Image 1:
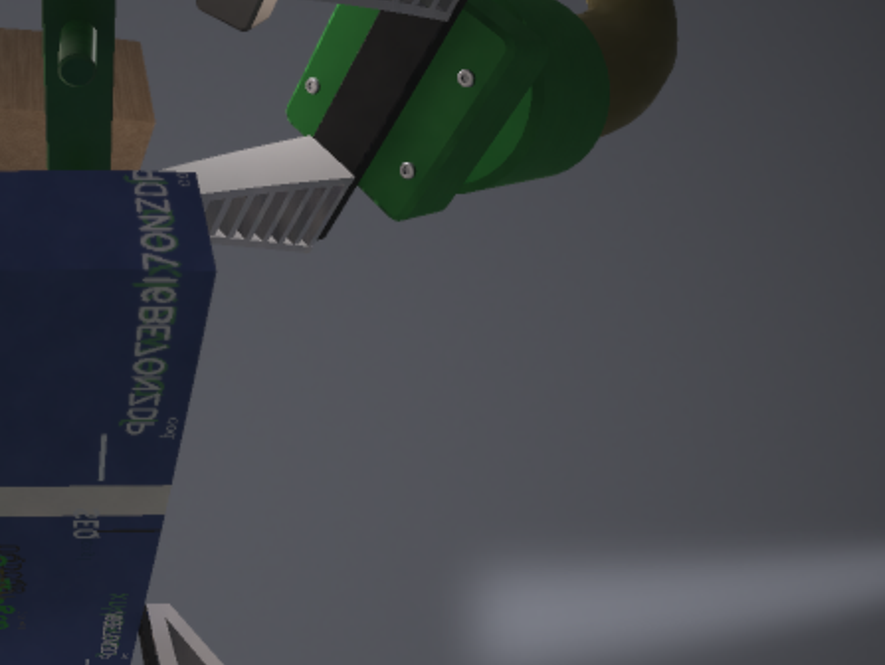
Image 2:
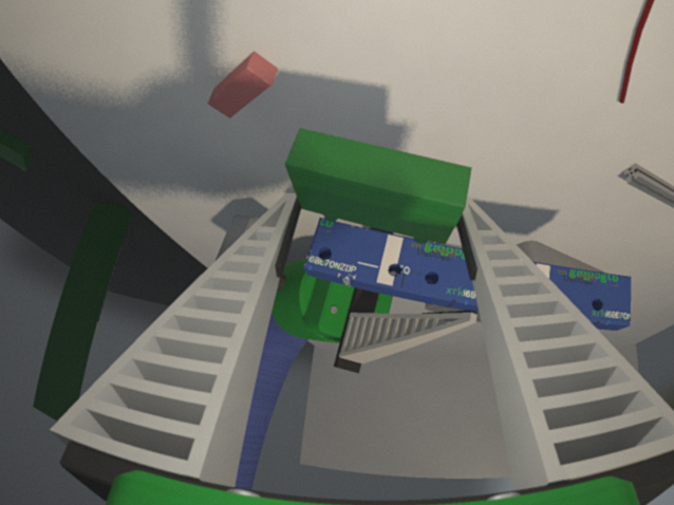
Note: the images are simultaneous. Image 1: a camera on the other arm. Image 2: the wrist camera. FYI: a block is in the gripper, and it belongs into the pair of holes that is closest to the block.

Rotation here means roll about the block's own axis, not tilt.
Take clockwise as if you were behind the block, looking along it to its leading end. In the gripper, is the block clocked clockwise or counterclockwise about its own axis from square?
clockwise
